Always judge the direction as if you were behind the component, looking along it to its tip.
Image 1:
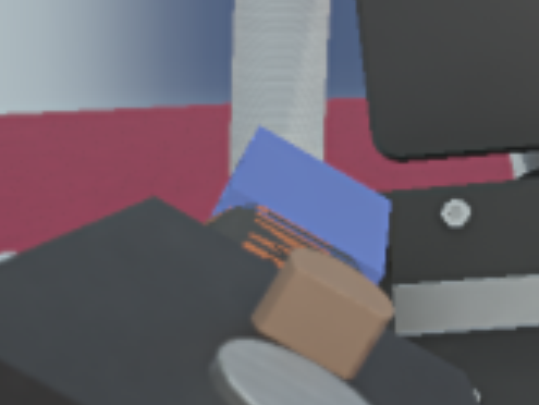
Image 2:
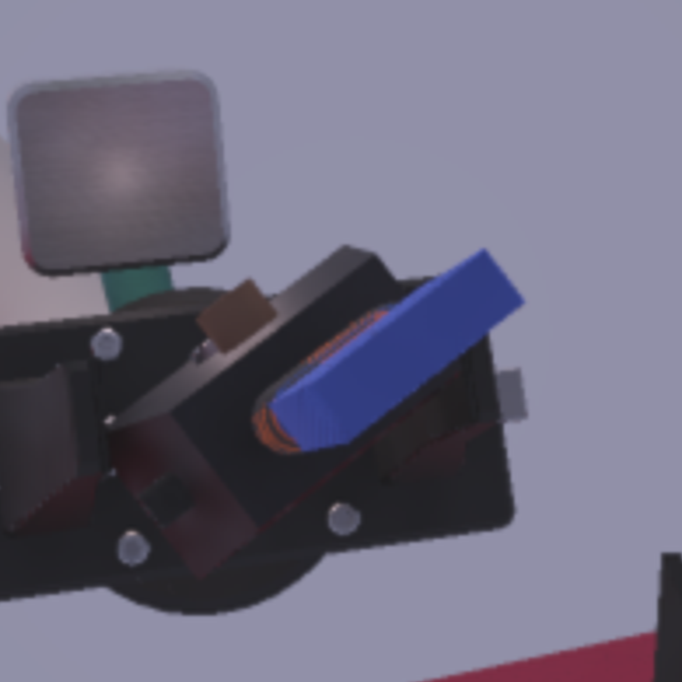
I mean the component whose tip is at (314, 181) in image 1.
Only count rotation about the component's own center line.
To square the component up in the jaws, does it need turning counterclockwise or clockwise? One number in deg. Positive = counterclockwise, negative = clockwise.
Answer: 30
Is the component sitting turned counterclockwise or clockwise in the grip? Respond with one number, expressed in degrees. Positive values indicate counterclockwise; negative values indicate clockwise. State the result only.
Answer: -30
